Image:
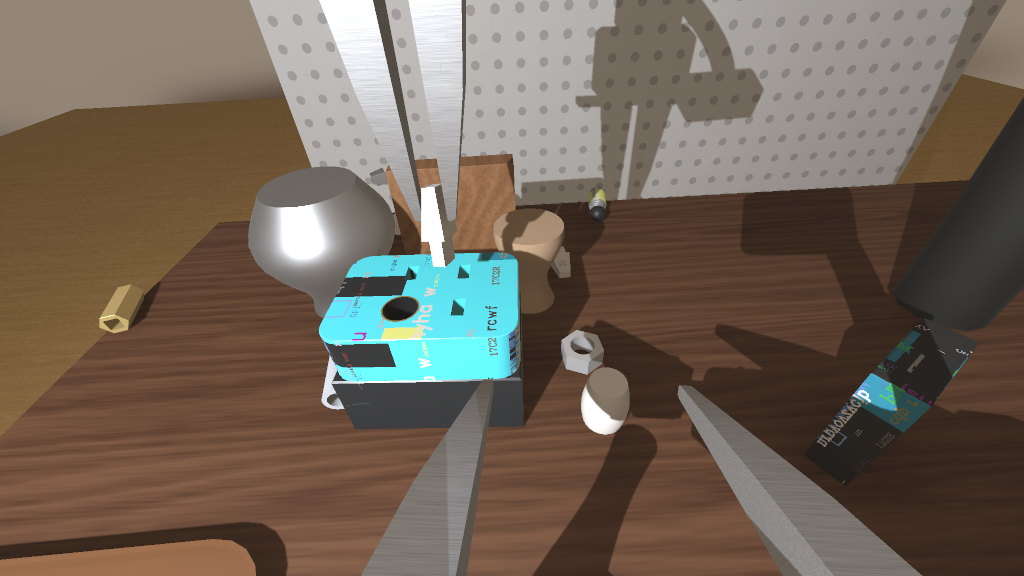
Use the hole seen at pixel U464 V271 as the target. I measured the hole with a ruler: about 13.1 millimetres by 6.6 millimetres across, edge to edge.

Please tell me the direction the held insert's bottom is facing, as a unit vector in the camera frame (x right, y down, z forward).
[0.09, 0.91, 0.40]
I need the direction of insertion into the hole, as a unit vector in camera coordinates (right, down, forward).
[0.04, 0.77, 0.64]
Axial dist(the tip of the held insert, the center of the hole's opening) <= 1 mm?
No
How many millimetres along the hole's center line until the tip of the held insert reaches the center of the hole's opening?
22.9 mm
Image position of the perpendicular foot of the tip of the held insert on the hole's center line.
[459, 238]
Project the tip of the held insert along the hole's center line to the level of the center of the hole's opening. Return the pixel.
[450, 296]
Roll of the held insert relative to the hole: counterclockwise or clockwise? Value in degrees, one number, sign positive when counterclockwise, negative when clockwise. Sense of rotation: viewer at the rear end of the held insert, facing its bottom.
-13
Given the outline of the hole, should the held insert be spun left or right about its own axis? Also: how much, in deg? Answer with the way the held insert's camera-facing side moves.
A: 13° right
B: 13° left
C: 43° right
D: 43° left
A
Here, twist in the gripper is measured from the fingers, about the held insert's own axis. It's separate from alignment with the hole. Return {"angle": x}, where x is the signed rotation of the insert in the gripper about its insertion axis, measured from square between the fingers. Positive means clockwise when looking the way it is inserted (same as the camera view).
{"angle": 13}
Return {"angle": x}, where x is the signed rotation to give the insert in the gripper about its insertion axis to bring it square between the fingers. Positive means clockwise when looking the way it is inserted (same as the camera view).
{"angle": -13}
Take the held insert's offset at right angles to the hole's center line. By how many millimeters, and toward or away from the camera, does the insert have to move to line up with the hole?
21.0 mm away from the camera.
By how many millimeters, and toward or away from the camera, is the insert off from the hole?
21.0 mm toward the camera.
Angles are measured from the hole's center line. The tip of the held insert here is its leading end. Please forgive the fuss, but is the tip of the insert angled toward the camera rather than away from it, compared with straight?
Yes
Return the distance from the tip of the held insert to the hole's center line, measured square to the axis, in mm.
23.1 mm
